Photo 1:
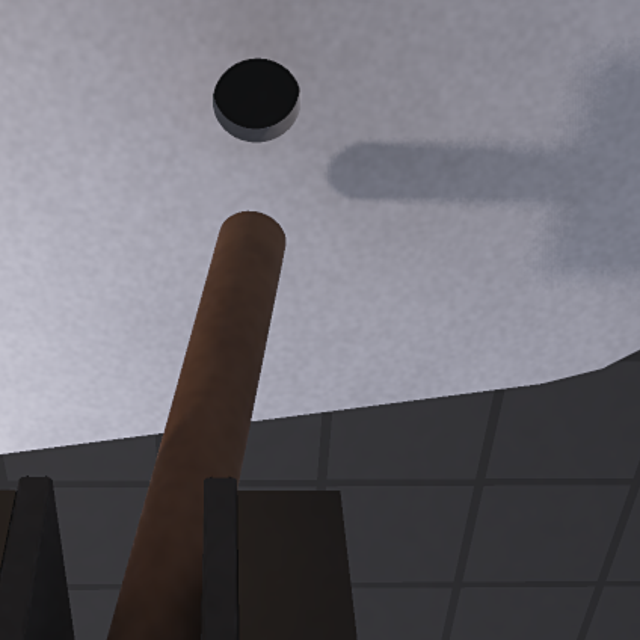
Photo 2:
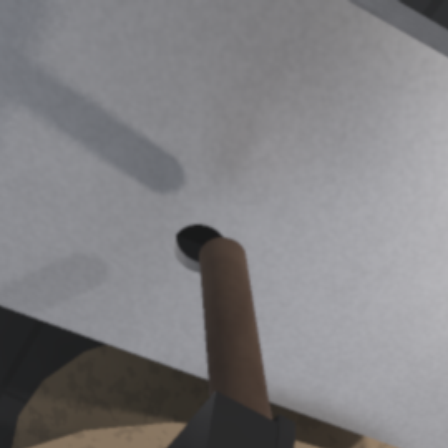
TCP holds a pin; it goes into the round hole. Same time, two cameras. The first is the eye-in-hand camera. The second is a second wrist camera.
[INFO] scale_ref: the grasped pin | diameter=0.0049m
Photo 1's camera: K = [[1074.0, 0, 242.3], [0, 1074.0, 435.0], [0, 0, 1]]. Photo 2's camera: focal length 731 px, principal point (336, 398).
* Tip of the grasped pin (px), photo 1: (253, 237)
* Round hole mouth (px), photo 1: (257, 101)
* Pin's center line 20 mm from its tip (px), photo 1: (206, 433)
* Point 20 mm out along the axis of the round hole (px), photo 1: (264, 247)
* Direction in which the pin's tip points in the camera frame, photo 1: [0.14, -0.71, 0.69]
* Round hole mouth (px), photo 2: (201, 249)
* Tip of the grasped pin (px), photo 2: (222, 255)
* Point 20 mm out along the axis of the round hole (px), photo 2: (175, 356)
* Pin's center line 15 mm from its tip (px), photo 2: (233, 348)
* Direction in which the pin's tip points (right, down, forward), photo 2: [-0.17, -0.69, 0.70]
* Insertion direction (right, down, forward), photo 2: [-0.01, -0.67, 0.74]
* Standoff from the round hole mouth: 9.1 mm
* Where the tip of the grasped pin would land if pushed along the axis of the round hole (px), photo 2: (230, 213)
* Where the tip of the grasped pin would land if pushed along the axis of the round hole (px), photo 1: (250, 174)
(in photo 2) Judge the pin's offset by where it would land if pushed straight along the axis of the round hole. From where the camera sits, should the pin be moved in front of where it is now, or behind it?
behind
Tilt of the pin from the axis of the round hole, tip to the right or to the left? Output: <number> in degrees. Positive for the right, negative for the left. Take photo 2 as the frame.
-10
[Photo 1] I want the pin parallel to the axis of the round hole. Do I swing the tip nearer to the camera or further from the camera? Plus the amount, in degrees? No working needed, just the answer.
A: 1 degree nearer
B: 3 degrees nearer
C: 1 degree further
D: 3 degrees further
D
